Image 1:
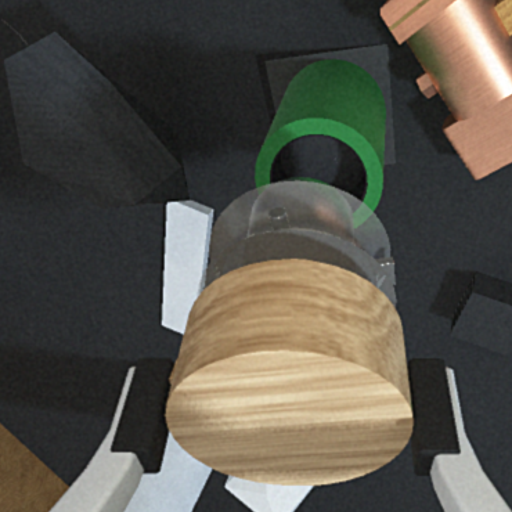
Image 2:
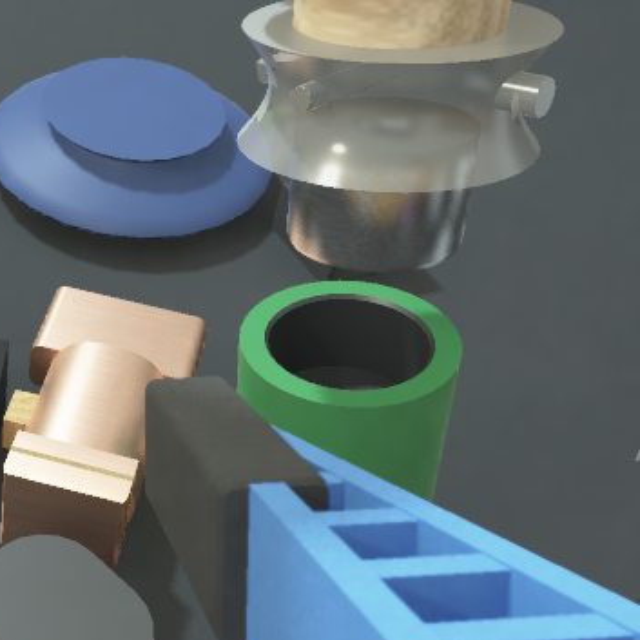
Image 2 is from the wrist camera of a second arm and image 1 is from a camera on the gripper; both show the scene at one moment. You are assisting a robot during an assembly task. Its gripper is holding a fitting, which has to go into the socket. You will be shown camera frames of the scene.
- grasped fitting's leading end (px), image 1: (302, 220)
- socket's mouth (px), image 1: (318, 182)
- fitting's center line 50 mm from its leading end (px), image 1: (294, 345)
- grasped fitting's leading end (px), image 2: (372, 238)
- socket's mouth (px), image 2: (348, 339)
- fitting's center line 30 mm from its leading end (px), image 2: (391, 71)
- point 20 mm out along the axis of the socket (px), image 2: (359, 251)
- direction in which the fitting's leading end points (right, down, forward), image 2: [0.05, 0.84, 0.54]
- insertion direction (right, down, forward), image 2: [0.07, 0.76, 0.64]
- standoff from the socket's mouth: 23.6 mm
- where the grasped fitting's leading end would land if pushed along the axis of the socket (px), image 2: (359, 343)
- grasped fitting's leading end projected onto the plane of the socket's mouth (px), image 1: (311, 183)
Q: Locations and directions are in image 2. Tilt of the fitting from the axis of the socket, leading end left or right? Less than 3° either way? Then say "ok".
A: ok
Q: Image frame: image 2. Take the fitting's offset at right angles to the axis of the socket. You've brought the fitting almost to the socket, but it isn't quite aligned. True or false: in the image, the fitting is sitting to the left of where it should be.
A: False
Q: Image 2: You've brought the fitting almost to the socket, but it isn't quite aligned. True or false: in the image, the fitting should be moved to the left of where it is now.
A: True
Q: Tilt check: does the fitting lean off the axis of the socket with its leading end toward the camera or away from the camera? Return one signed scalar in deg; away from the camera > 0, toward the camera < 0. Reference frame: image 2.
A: -7
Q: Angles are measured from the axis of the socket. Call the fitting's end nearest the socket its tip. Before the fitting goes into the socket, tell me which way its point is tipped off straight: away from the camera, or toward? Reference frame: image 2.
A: Toward
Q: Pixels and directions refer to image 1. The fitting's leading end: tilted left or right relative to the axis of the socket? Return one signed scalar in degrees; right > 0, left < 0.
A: -6
